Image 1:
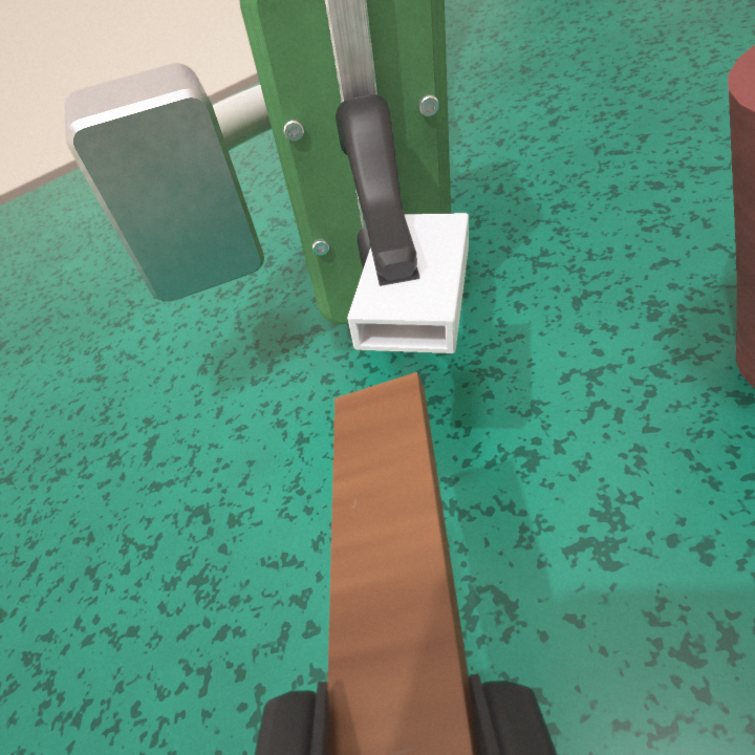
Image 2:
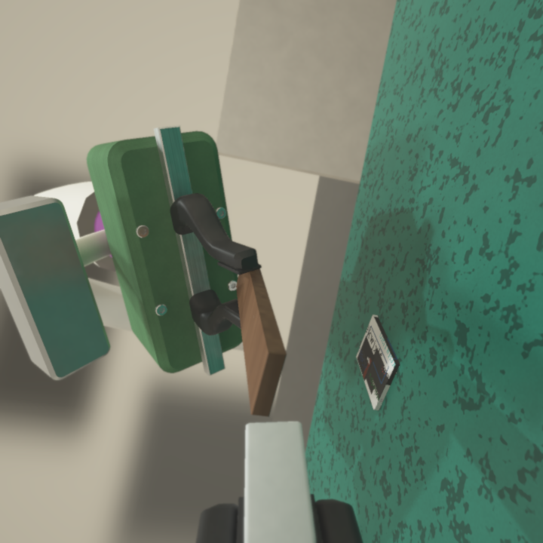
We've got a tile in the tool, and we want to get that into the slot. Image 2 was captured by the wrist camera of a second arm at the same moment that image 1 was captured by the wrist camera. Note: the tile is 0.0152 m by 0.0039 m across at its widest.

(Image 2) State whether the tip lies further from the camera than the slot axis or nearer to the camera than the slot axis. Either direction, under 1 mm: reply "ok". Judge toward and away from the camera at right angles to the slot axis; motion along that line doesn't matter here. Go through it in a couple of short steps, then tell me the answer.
Image 2: tip at (268, 385), slot at (273, 458)
Image 1: tip at (379, 392), slot at (401, 336)
Let g be the gap along the axis, d the offset away from image 2's camera, and s the offset to the right in image 2
s ≈ -0.2 mm
In image 2 it looks 13.3 mm out along the axis: 0.85 g - 0.53 d = 13.3
In image 1 it looks -1.7 mm across the axis (right is positive): 0.98 d + 0.22 s = -1.7
Solving: g = 14.6 mm, d = -1.7 mm
Answer: Nearer
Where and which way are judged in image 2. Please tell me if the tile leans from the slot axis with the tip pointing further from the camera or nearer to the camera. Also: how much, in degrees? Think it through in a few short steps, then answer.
Tip at (268, 385)
50 mm back along its center line: (250, 293)
If it were straight, that would be at (262, 259)
The difference has a component of 30.2 px further from the camera
At about 2.66 px/mm, that's 30.2 / 2.66 = 11.4 mm
Its back end leans asin(11.4 / 50) = 13° that way, so its tip points nearer to the camera
Answer: Nearer, 13 degrees
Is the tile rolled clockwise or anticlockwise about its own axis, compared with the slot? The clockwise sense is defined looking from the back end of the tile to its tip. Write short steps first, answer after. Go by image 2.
Across its tip, its midline runs from (259, 384) to (277, 386)
Matched to the slot, that would run from (259, 386) to (278, 384)
So it's rolled about 15° anticlockwise
Answer: Anticlockwise
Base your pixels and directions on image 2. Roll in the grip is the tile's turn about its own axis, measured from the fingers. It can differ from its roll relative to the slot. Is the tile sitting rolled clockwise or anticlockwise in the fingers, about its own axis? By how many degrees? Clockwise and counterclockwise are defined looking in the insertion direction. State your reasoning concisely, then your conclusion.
Across its tip, its midline runs from (259, 384) to (277, 386)
Square in the fingers, that would run from (259, 387) to (278, 384)
So it's rolled about 21° anticlockwise
Answer: Anticlockwise, 21 degrees
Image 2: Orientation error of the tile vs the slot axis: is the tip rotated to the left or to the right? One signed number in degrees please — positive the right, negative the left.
5
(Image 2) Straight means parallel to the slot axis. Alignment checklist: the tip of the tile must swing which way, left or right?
left
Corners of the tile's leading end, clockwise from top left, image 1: (334, 397), (416, 371), (424, 386), (343, 411)
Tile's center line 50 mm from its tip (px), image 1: (399, 712)
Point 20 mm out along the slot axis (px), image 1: (383, 417)
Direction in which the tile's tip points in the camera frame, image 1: [-0.04, -0.66, 0.75]
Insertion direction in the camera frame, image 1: [0.18, -0.73, 0.66]
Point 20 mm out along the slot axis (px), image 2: (268, 371)
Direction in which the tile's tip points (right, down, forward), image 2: [0.13, 0.32, -0.94]
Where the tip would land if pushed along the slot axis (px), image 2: (271, 452)
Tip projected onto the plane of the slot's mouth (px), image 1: (392, 334)
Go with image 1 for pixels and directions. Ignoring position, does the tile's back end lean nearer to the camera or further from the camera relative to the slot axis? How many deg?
Nearer, 8 degrees
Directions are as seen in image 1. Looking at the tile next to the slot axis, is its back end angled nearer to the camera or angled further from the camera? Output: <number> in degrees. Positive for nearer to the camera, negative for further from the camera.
8
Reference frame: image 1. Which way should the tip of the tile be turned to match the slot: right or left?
Right
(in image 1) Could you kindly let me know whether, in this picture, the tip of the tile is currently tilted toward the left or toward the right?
The tip is tilted toward the left.
